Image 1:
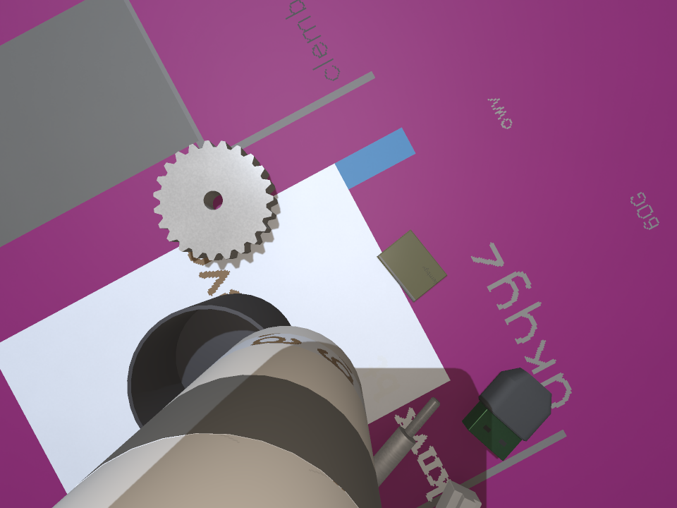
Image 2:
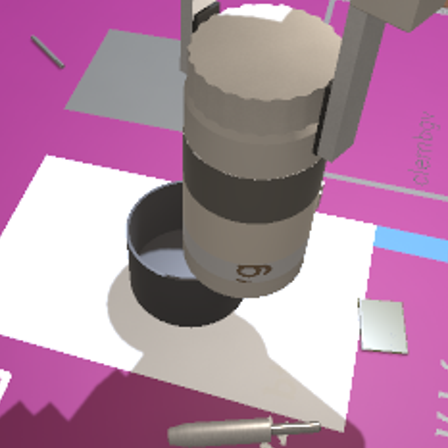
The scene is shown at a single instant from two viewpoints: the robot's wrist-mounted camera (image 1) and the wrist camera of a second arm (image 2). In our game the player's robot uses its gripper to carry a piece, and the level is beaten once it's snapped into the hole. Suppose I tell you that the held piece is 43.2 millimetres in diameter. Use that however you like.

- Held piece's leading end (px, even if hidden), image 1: (287,399)
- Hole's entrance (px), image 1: (207,385)
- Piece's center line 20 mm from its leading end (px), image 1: (274,435)
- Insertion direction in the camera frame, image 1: [0.00, 0.00, 1.00]
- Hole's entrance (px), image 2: (189,227)
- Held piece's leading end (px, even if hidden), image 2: (242,250)
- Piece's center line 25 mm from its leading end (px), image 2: (247,206)
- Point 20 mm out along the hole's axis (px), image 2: (190,193)
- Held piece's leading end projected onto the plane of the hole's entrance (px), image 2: (240,267)
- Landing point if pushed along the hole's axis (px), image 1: (291,386)
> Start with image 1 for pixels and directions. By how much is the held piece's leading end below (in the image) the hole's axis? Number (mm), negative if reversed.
0.4
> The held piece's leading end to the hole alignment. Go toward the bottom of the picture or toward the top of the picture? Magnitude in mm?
0.4 mm up
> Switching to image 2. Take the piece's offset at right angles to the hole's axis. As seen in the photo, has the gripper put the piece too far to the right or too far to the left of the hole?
It has put it too far to the right.
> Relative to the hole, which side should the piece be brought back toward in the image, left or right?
Left
